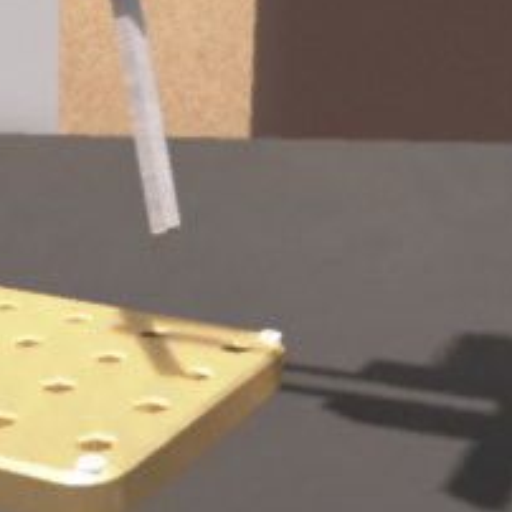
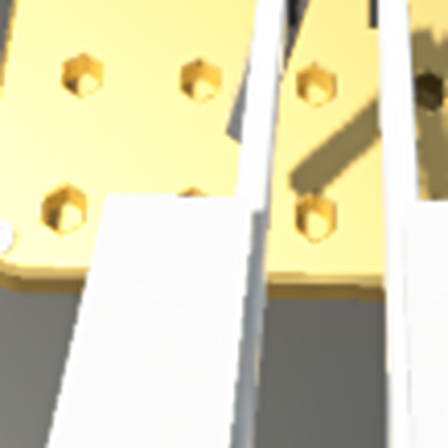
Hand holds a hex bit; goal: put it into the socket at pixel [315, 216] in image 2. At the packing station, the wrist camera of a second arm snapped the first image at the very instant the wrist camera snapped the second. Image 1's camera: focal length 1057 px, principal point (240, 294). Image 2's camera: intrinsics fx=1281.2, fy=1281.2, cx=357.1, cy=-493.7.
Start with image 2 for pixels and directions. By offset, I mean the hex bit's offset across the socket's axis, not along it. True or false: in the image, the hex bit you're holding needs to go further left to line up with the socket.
False
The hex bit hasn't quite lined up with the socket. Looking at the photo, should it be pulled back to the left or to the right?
It should be pulled back to the right.
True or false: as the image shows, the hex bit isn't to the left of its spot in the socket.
False
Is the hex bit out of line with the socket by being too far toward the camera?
Yes
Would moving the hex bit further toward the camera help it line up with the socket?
No
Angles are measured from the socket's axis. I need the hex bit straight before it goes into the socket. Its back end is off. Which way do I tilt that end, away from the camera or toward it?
Toward the camera.
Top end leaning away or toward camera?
away
